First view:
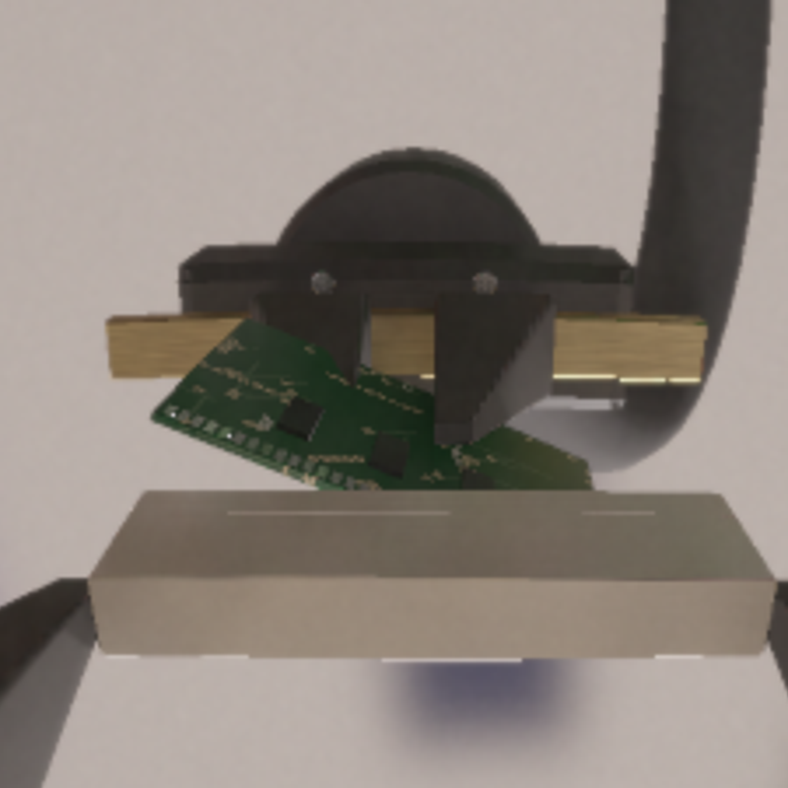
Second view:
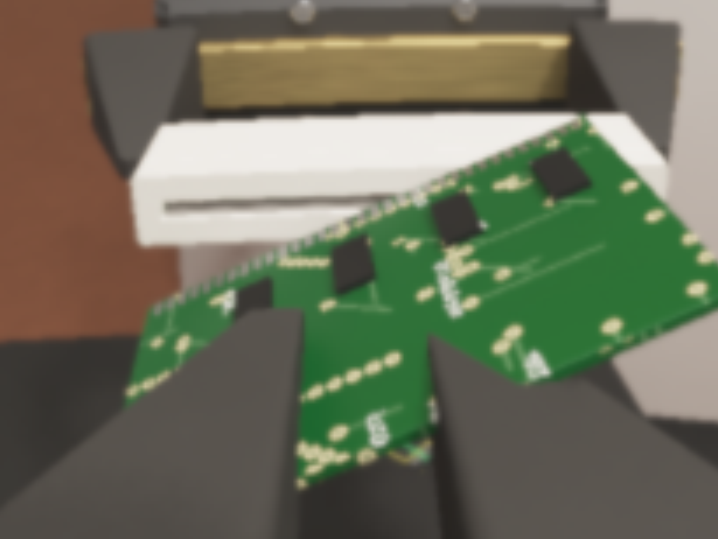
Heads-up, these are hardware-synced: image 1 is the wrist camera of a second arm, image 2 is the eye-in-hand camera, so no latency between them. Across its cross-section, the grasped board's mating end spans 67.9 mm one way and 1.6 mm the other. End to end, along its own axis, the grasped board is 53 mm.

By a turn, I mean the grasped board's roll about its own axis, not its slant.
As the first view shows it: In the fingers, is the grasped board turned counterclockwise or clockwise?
Clockwise
